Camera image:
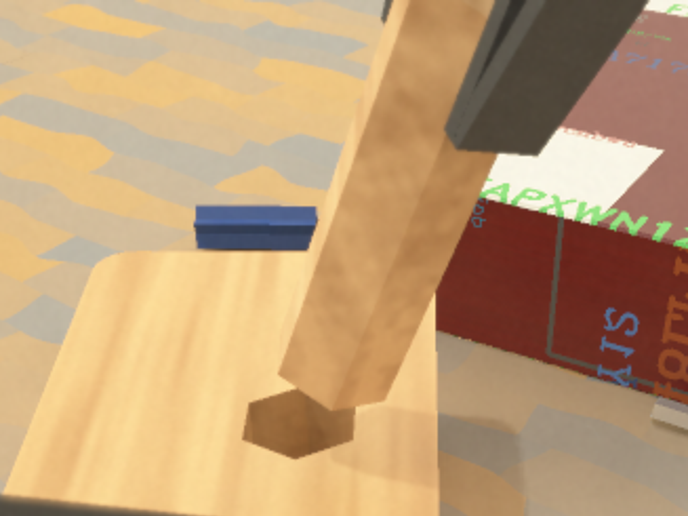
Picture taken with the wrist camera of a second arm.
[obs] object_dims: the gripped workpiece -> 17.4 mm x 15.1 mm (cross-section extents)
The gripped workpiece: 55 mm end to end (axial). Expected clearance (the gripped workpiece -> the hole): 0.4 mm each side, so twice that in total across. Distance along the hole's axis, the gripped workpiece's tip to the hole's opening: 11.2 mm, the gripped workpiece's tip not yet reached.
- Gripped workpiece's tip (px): [332, 366]
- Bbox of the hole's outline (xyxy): [242, 387, 355, 457]
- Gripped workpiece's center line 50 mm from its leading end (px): [468, 26]
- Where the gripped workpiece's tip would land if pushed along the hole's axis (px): [336, 433]
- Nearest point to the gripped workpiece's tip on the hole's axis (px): [294, 354]
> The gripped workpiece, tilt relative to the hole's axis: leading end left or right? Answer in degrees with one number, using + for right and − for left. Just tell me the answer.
-18.6
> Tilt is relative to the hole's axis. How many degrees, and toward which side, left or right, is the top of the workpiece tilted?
18.6 degrees, right
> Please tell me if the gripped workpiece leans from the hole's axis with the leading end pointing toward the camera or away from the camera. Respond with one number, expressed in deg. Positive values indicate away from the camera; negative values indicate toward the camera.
10.9
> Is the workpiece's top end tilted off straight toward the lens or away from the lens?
Toward the lens, 10.9 degrees.
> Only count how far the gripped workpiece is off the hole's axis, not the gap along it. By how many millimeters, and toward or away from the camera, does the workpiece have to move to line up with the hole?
3 mm away from the camera.
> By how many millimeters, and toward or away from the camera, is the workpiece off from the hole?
3 mm toward the camera.
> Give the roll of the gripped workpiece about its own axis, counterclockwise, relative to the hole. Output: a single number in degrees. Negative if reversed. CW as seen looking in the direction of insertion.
3.1
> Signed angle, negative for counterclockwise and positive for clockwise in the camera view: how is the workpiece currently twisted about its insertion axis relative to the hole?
-3.1°
